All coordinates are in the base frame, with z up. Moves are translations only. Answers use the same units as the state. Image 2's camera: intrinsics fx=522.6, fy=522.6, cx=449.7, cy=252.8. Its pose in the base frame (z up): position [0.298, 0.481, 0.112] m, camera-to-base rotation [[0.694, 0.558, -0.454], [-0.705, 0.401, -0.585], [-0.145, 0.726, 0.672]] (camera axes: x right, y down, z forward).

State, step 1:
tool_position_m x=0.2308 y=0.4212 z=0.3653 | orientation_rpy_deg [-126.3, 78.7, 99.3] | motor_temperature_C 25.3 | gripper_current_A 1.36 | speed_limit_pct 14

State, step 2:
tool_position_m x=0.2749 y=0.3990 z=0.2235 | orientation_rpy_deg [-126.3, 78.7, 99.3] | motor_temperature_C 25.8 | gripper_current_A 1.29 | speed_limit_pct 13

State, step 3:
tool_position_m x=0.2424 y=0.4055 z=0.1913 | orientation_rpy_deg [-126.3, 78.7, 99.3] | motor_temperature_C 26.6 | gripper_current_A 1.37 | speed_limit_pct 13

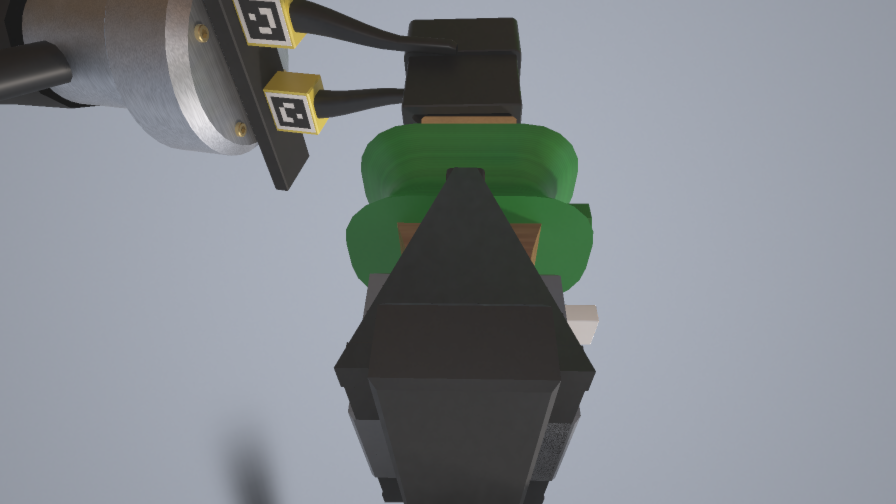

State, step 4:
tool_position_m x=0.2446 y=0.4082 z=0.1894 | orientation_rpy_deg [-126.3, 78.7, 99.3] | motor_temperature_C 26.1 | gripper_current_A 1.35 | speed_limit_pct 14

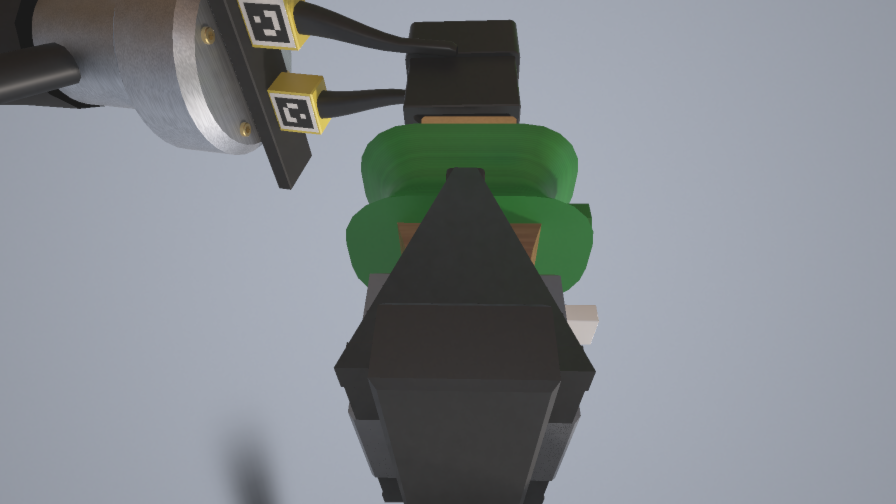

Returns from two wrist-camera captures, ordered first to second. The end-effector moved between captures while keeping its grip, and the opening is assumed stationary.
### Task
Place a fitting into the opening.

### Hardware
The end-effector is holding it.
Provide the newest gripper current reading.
1.35 A

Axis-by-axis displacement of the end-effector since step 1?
x=0.0138 y=-0.0130 z=-0.1759
